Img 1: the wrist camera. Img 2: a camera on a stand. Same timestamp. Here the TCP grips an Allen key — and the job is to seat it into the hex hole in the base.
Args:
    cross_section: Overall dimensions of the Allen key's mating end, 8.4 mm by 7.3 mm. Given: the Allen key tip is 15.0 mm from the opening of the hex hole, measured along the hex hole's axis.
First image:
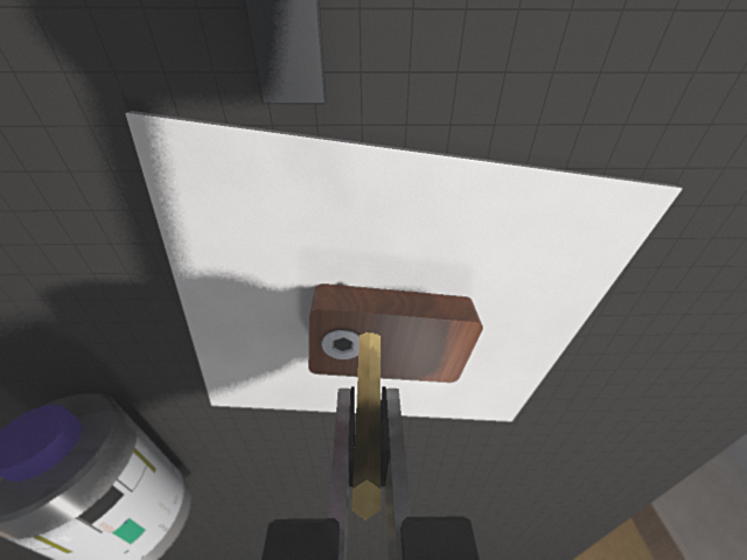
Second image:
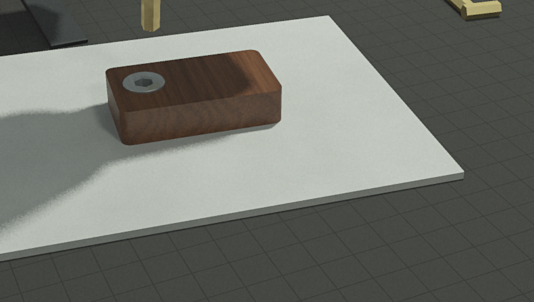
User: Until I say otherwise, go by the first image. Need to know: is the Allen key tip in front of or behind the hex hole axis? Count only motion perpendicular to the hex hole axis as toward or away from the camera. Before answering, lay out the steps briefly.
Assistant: The first image: tip at [369, 337], hex hole at [342, 345]
The second image: tip at [150, 26], hex hole at [143, 81]
Let g be the gap along the axis, d the offset away from the first image's camera, and s the offset to the right in the first image
s ≈ 10.3 mm
In the first image it looks -3.5 mm out along the axis: 0.75 g + 0.66 d - 0.03 s = -3.5
In the second image it looks 24.5 mm out along the axis: 0.88 g - 0.46 d + 0.11 s = 24.5
Solving: g = 15.1 mm, d = -22.0 mm
=> in front
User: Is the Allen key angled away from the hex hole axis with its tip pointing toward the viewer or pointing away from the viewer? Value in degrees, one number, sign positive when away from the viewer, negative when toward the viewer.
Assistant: -17
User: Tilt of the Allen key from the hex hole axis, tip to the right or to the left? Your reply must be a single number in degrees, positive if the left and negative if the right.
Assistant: -1
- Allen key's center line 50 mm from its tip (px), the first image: [366, 512]
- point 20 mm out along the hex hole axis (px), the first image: [340, 386]
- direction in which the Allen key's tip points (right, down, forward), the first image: [0.01, -0.80, 0.59]
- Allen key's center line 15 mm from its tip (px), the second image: [150, 0]
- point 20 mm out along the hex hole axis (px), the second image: [140, 40]
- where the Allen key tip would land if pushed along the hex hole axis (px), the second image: [152, 56]
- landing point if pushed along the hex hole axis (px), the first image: [369, 308]
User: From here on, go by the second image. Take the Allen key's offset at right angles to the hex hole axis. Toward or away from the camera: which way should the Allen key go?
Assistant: Toward the camera
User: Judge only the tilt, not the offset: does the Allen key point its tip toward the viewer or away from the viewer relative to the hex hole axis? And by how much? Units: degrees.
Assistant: away, 16°
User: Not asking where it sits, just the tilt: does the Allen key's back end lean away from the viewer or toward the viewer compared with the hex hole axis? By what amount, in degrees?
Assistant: toward, 16°
